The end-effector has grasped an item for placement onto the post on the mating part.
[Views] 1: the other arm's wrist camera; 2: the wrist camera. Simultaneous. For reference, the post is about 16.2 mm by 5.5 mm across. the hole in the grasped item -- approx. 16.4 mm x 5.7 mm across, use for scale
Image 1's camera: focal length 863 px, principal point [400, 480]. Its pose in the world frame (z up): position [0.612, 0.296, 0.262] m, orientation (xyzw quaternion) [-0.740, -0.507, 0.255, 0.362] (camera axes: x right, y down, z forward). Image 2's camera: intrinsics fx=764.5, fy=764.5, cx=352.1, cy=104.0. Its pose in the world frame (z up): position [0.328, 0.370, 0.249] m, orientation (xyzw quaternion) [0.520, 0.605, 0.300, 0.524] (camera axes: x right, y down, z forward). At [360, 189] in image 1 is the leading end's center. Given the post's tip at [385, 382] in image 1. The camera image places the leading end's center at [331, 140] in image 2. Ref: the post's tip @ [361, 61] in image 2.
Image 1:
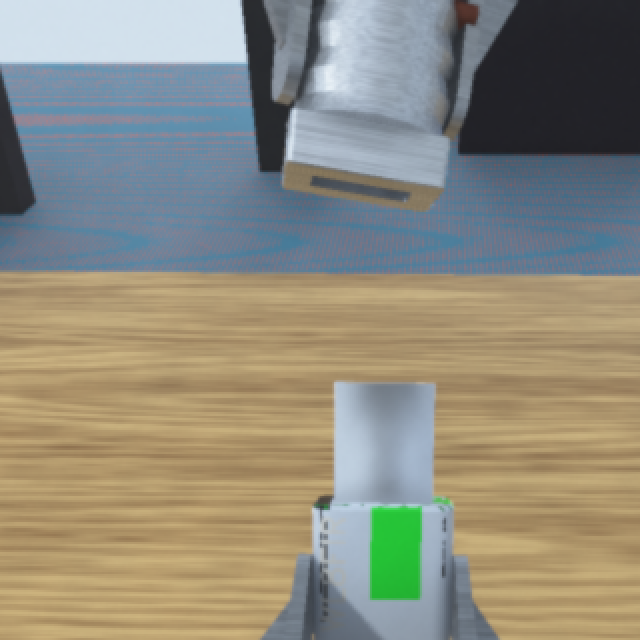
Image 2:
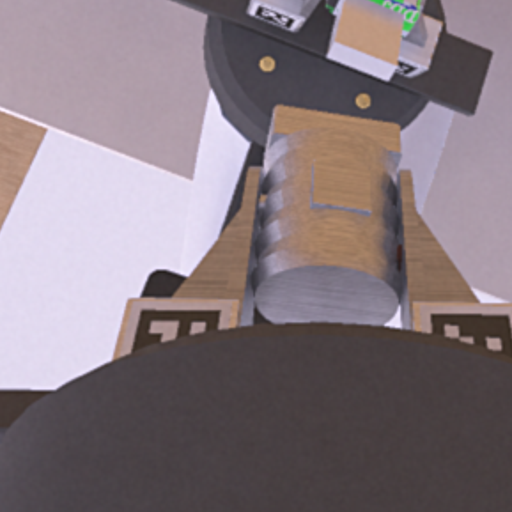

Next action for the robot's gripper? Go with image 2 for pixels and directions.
Tilt the item's back end 7° to the left and 5° further from the camera, pivoting on its leading end. Roll it 10° clockwise, as seen from its back end. Move the item 3.1 mm to the right and 6.0 mm further from the camera. Then slide it straight on.
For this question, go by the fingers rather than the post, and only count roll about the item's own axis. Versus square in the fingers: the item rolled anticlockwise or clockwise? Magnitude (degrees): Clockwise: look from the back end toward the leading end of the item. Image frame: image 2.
clockwise, 11°
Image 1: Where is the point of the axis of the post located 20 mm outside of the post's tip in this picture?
[386, 257]
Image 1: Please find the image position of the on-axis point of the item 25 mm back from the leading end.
[378, 36]
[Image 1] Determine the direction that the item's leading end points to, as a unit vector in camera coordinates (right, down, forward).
[-0.12, 0.99, 0.03]
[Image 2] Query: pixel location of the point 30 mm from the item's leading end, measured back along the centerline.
[328, 259]
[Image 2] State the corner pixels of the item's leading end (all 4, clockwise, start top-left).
[275, 103], [401, 123], [383, 173], [264, 155]
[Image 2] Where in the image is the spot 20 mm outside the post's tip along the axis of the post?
[350, 122]
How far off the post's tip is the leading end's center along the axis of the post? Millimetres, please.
31.4 mm
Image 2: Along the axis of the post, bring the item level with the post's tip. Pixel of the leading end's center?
[352, 40]
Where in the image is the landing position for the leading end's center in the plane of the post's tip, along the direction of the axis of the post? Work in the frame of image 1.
[359, 381]
